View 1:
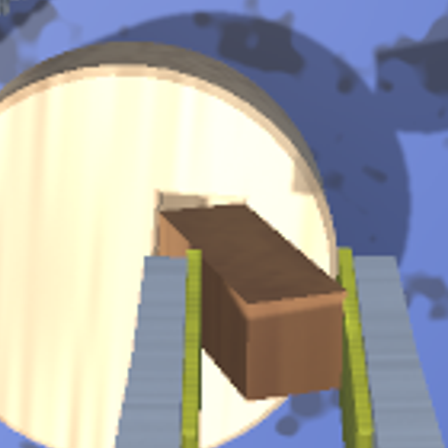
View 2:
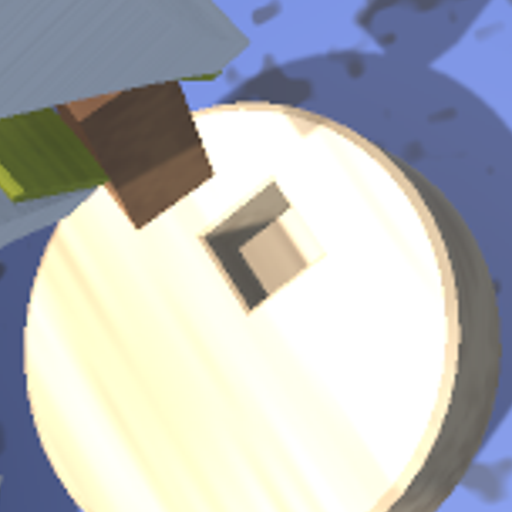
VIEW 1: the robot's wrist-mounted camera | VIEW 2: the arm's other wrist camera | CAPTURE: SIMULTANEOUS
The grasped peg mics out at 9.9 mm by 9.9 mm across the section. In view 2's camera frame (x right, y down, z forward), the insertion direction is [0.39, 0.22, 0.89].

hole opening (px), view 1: (199, 238)
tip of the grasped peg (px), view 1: (201, 249)
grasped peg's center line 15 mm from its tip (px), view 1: (248, 297)
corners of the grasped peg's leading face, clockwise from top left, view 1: (158, 211), (244, 202), (243, 286), (158, 296)
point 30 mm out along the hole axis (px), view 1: (194, 324)
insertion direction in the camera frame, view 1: [0.00, -0.15, 0.99]
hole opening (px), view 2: (260, 244)
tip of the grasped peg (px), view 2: (149, 168)
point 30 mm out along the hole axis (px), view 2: (142, 200)
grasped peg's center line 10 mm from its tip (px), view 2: (132, 130)
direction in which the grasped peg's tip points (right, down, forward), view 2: [0.12, 0.41, 0.91]
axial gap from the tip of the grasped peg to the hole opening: 22.2 mm
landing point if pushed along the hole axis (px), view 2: (235, 203)
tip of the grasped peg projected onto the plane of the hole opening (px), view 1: (204, 193)

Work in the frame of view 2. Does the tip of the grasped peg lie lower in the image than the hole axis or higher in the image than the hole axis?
higher

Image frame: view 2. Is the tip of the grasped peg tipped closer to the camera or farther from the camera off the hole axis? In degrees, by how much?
11° farther

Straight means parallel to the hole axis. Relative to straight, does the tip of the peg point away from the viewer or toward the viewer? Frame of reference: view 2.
away

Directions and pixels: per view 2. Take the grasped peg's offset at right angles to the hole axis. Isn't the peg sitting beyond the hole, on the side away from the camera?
Yes

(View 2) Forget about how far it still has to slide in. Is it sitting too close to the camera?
No

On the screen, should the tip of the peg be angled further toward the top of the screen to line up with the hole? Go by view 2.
Yes

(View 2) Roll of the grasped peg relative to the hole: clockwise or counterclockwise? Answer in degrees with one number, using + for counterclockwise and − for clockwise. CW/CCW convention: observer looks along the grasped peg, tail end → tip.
5

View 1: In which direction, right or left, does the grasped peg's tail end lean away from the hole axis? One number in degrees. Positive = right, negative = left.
19

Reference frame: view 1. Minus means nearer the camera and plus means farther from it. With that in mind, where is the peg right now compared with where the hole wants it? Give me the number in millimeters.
-5.8 mm

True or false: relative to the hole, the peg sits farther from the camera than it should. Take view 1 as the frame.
False
